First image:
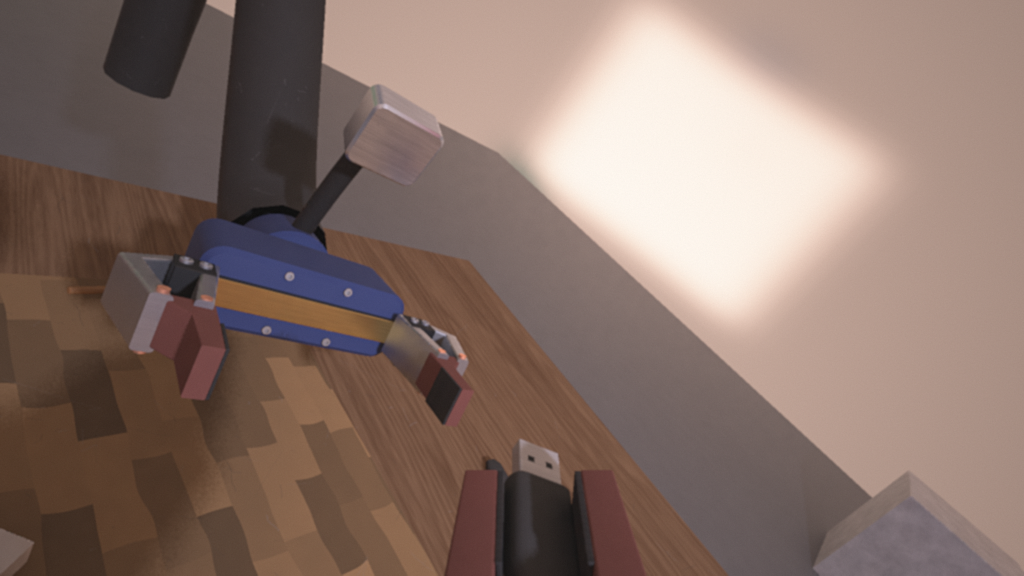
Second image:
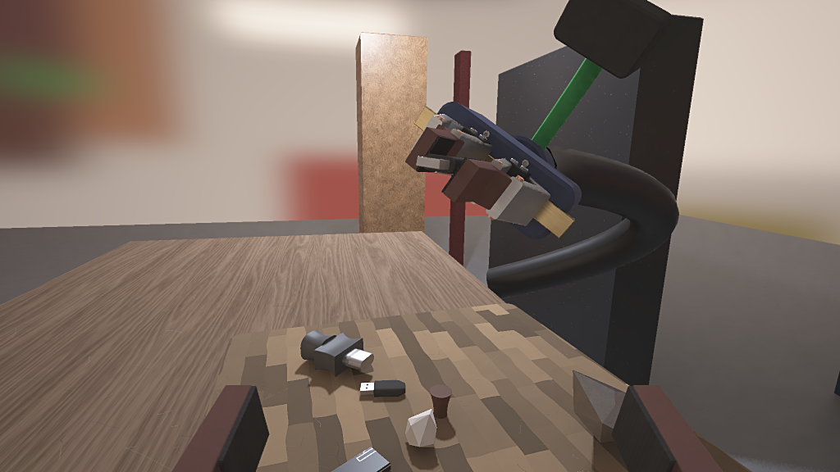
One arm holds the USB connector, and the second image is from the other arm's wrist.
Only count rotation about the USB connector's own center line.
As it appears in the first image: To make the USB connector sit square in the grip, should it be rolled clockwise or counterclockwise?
Counterclockwise
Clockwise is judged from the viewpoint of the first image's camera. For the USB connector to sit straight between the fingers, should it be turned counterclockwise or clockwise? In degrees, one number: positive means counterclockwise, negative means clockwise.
28
